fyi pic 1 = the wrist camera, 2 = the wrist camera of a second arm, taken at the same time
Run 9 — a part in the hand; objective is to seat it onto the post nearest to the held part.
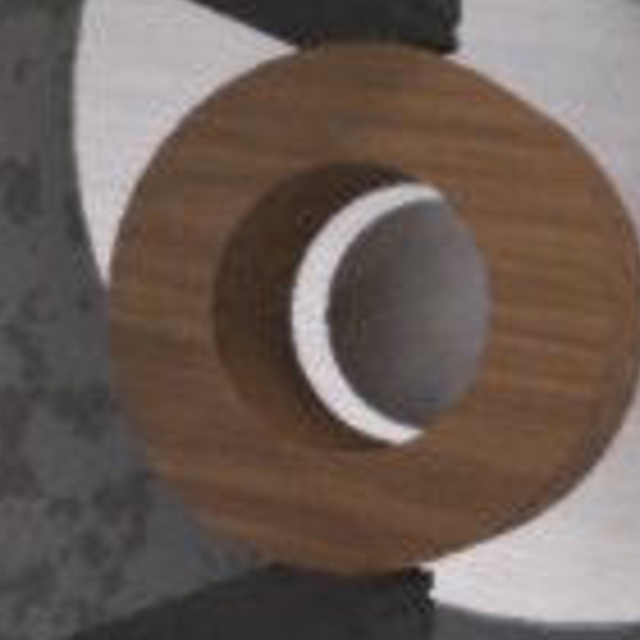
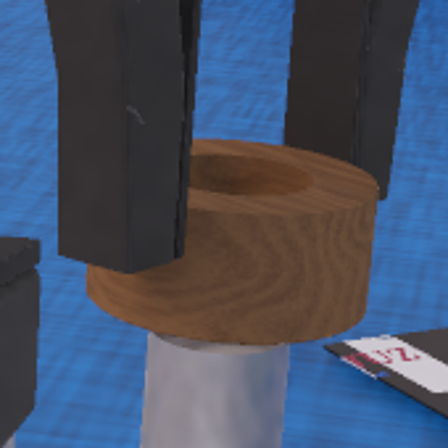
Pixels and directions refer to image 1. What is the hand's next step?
It's lined up and straight, so guide it straight on.
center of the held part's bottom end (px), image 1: (414, 313)
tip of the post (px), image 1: (436, 314)
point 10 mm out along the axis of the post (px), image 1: (397, 310)
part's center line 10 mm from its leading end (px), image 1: (372, 309)
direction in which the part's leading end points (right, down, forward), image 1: [0.21, -0.05, 0.98]
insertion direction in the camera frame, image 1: [0.21, -0.05, 0.98]
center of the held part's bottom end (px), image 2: (225, 297)
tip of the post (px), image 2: (219, 329)
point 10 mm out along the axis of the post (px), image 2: (226, 250)
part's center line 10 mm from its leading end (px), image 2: (232, 218)
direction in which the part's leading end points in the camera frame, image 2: [-0.08, 0.97, 0.21]
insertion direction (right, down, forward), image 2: [-0.07, 0.97, 0.21]
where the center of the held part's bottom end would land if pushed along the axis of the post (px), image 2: (222, 330)
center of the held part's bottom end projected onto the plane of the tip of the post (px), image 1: (430, 315)
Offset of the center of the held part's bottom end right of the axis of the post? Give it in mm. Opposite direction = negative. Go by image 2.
0.4
